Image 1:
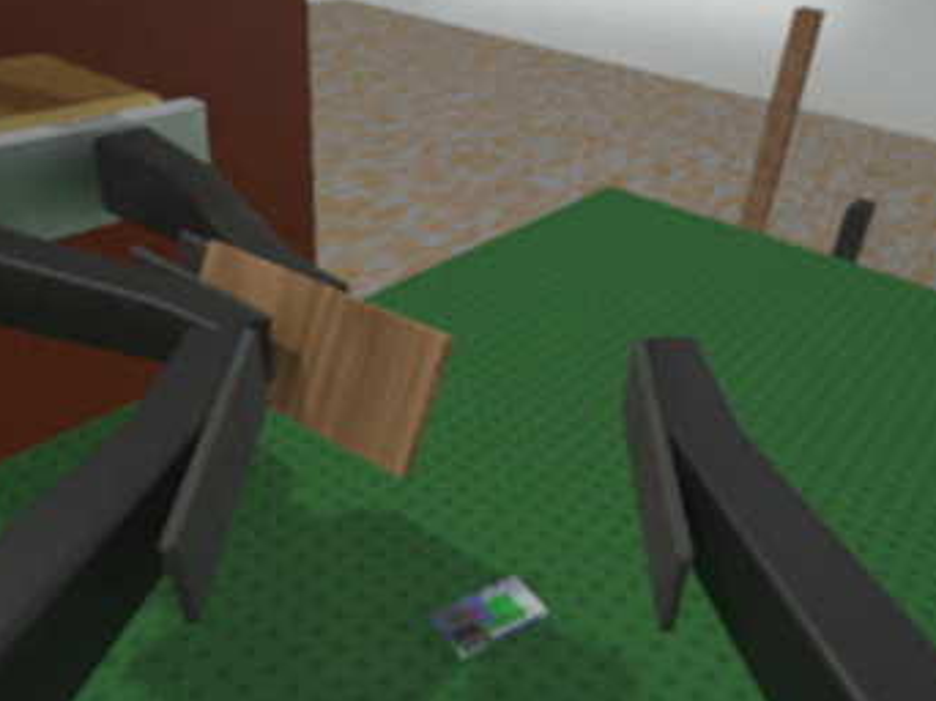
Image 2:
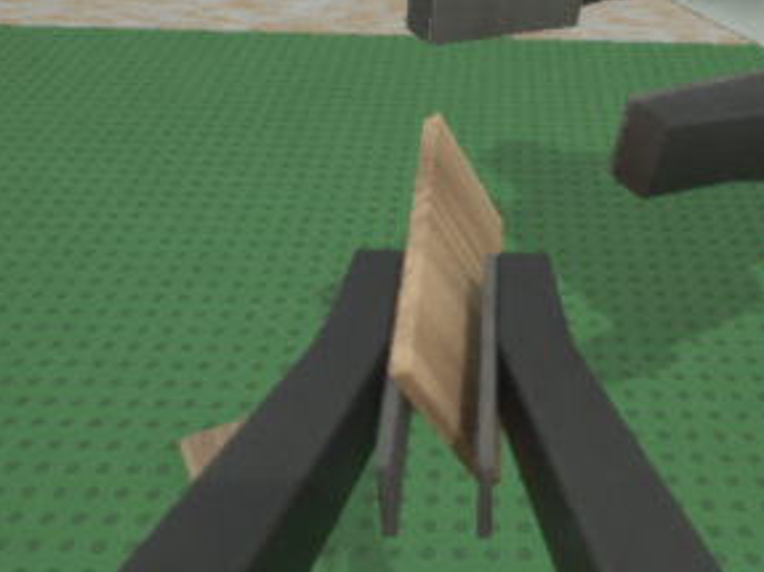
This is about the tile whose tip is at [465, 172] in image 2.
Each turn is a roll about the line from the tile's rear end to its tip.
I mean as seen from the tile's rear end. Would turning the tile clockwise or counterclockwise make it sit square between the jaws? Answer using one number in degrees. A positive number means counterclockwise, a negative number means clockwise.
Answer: -26.6

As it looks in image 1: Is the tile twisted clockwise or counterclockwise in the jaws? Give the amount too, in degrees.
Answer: Clockwise, 26.6 degrees

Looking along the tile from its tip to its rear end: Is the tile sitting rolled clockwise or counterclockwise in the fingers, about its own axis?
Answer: Clockwise
